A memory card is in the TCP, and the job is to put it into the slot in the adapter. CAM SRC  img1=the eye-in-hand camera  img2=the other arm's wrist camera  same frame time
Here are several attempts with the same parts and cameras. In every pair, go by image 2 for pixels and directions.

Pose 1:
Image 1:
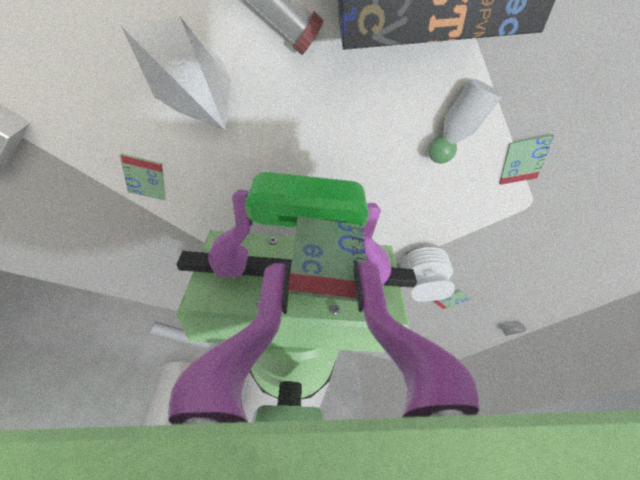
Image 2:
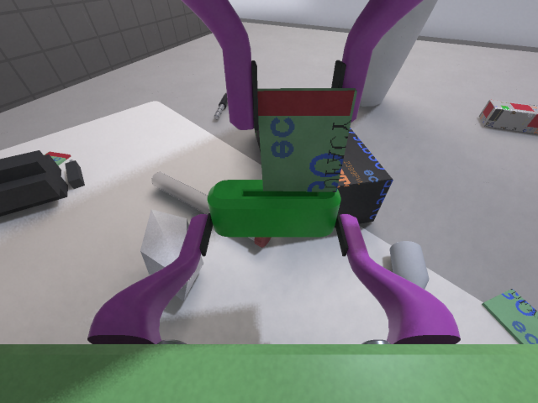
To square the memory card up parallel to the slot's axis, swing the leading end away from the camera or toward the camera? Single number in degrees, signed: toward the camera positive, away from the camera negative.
2
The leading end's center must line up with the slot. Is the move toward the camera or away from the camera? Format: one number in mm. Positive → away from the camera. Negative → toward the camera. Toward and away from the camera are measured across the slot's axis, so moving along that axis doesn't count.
-1.5
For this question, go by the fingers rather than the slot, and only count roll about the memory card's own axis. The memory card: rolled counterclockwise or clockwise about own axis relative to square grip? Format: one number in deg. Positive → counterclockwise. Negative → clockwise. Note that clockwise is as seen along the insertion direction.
-10
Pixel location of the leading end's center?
(299, 189)
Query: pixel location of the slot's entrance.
(280, 192)
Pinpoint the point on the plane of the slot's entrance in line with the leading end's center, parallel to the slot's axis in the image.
(299, 190)

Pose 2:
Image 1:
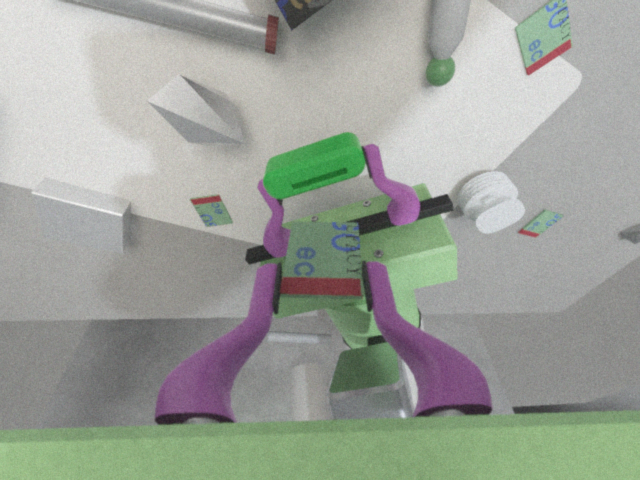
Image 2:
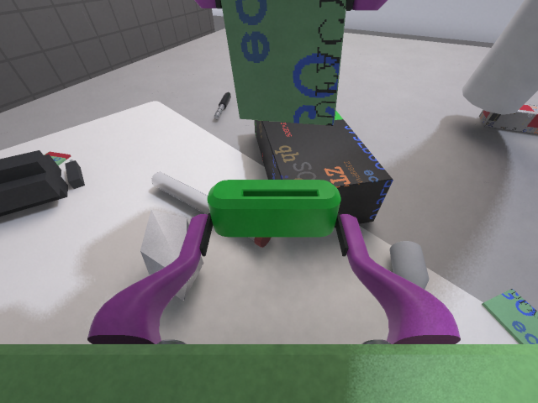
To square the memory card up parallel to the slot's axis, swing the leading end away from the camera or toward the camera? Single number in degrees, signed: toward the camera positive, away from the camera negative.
0
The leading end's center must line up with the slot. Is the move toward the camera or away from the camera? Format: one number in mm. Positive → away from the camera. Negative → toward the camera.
3.1
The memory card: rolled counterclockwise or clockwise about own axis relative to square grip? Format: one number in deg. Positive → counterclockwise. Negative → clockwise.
0
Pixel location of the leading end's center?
(285, 120)
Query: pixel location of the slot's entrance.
(280, 192)
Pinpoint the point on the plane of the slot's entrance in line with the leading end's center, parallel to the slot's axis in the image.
(282, 198)
